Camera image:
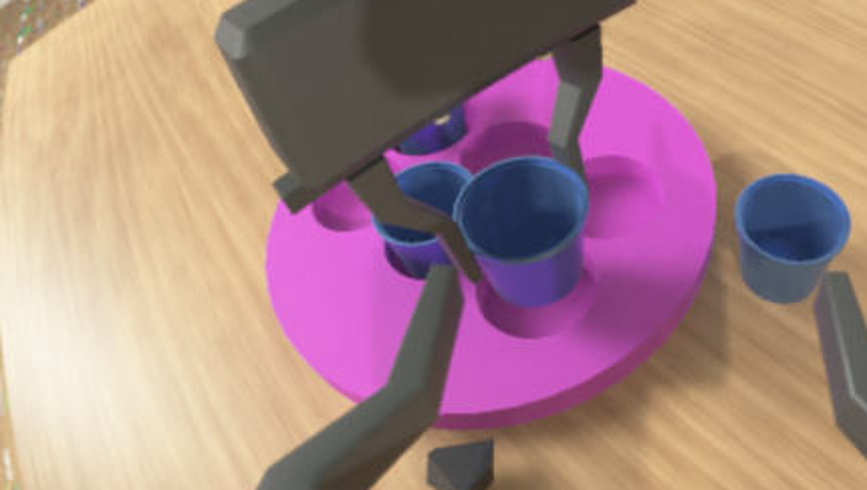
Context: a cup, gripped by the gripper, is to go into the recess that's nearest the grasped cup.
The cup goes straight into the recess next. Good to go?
Yes. It's lined up and straight, so slide it straight in.
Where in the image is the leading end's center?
[536, 267]
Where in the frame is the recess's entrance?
[536, 284]
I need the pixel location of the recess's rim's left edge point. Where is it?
[476, 300]
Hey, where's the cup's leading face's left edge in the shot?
[490, 279]
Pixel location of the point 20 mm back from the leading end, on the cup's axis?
[527, 232]
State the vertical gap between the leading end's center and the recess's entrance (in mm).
14.0 mm
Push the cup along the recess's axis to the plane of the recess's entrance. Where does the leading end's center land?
[542, 289]
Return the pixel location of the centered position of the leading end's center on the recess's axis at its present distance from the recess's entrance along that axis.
[530, 262]
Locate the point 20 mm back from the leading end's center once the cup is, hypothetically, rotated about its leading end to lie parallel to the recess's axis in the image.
[527, 232]
